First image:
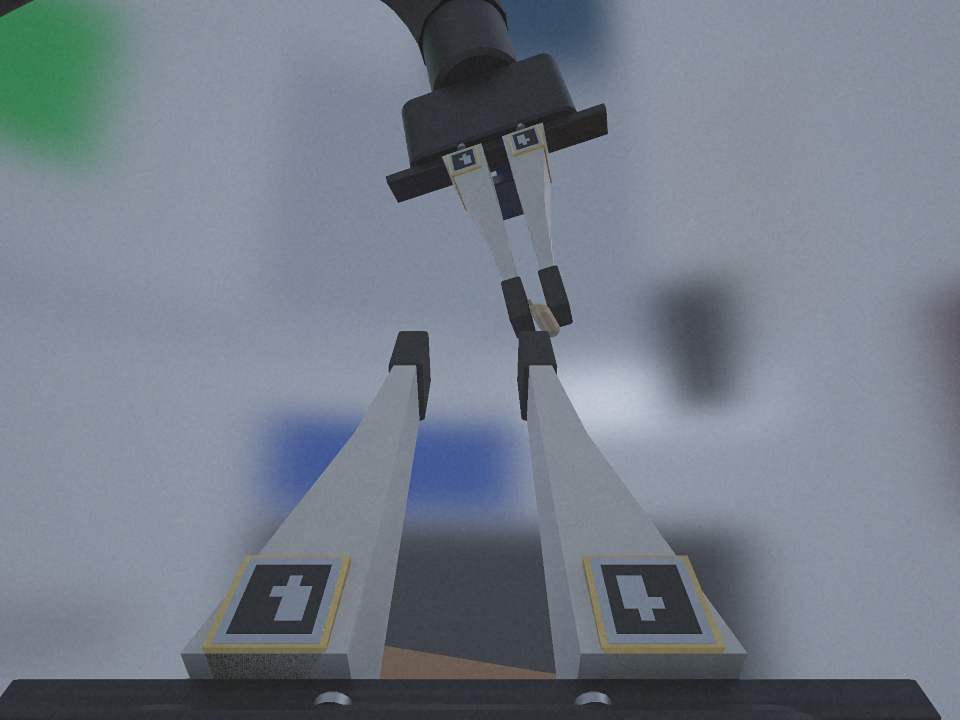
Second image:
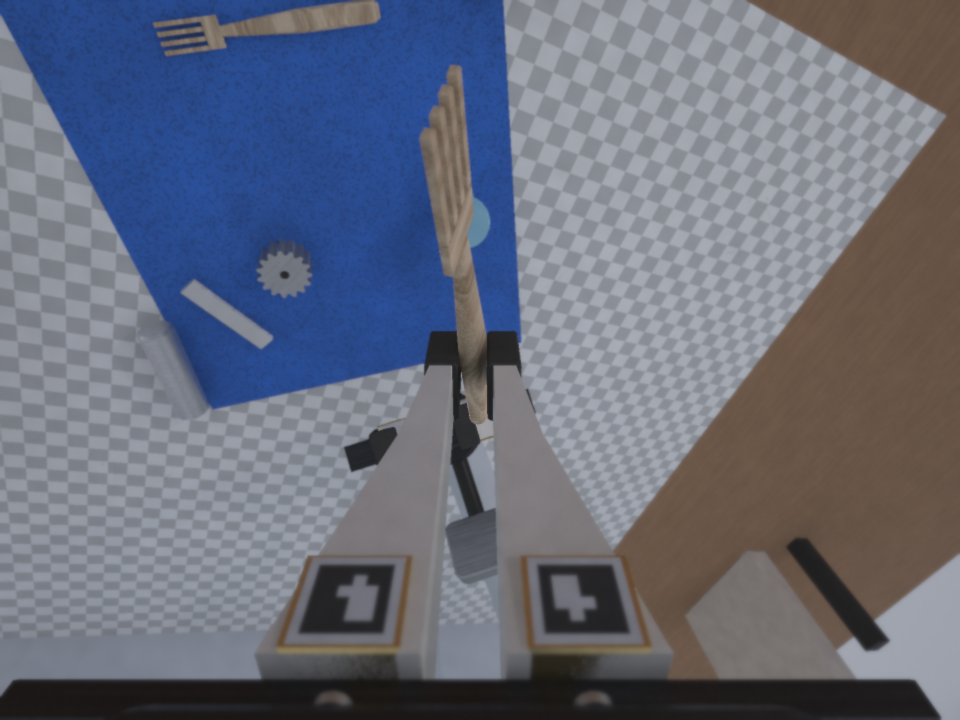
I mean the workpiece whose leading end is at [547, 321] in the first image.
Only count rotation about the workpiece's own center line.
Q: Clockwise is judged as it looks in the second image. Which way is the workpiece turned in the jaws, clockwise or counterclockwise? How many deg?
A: Clockwise, 14 degrees

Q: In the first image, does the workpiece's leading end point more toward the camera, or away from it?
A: Toward
